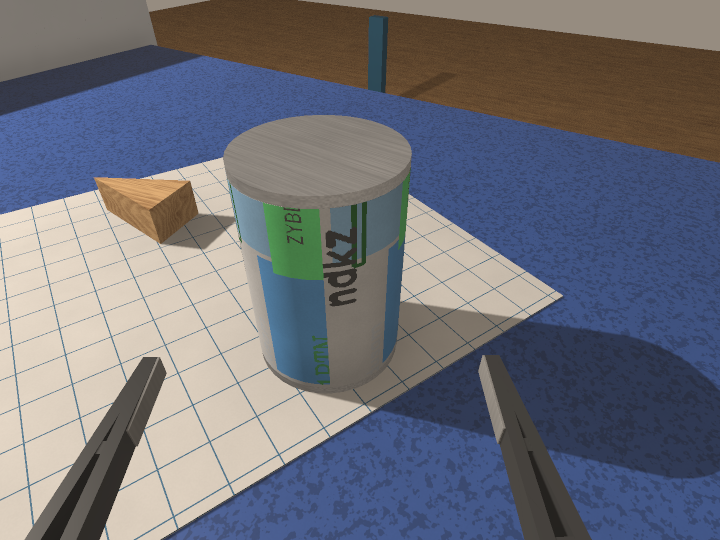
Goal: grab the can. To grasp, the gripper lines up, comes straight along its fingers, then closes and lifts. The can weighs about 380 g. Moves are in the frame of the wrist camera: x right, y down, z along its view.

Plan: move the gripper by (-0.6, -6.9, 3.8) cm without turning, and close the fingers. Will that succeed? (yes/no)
yes
